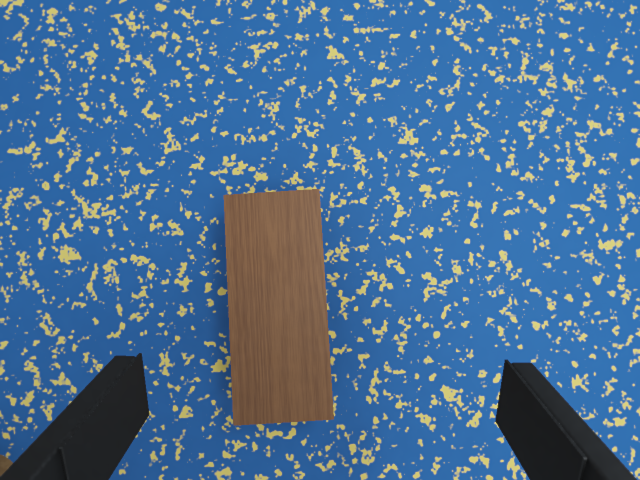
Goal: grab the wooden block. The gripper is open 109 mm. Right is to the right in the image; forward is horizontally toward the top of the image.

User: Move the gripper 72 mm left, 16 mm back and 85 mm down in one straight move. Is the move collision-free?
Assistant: No.

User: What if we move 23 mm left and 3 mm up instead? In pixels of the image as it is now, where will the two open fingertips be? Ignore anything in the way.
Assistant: (66, 386) and (426, 393)

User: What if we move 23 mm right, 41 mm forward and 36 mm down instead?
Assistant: (244, 255) and (511, 259)

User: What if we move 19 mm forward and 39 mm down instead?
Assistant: (190, 309) and (454, 313)

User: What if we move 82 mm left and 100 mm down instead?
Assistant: (83, 332) and (274, 336)
